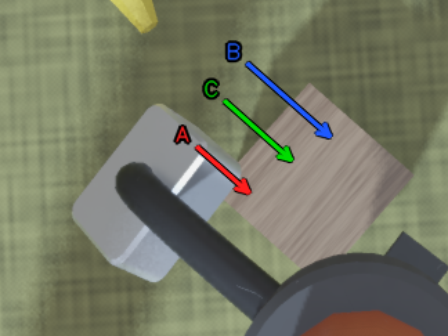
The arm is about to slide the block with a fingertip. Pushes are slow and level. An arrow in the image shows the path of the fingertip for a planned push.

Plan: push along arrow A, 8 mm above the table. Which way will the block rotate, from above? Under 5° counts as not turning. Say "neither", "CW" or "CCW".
CCW
